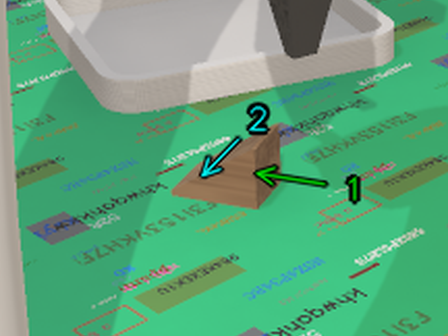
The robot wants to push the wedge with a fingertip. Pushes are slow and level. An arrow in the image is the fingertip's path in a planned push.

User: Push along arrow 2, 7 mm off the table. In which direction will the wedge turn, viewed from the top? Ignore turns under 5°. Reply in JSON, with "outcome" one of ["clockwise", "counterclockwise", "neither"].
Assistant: {"outcome": "counterclockwise"}
